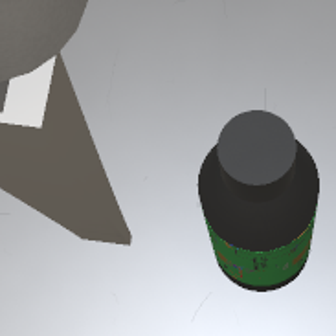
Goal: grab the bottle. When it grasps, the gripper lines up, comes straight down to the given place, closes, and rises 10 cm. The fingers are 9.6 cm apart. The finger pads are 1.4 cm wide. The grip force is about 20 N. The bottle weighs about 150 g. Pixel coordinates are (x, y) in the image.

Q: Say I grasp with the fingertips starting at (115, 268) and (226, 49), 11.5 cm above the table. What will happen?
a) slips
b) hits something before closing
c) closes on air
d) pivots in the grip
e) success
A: c
